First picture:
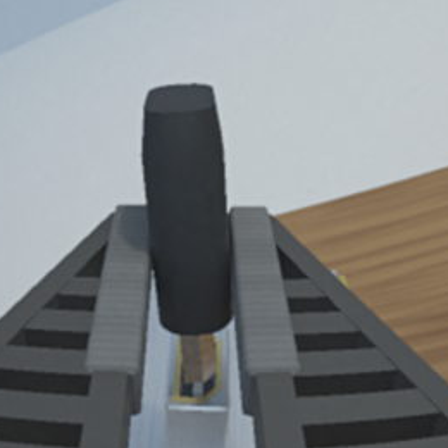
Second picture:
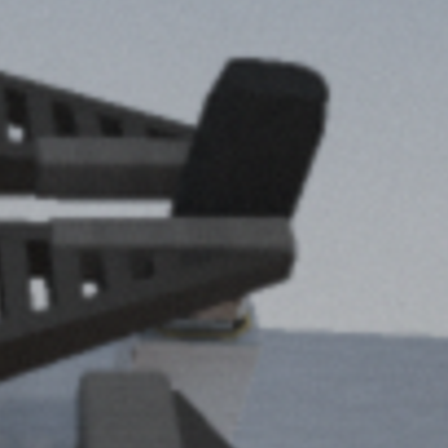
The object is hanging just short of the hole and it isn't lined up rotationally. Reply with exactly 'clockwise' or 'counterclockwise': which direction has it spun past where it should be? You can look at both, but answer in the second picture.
counterclockwise
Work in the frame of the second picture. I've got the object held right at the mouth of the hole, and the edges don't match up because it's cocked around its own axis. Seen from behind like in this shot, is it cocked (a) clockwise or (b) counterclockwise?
b
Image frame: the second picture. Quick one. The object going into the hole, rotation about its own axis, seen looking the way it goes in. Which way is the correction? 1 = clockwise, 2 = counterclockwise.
1
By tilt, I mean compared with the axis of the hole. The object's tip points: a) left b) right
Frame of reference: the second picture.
a
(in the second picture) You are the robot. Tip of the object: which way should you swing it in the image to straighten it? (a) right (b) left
a
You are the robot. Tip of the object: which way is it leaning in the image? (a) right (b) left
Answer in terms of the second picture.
b
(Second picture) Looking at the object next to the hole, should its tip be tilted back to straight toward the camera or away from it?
Its tip should be tilted back away from the camera.
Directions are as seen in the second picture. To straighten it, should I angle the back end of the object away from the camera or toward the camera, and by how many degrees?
Toward the camera, 6 degrees
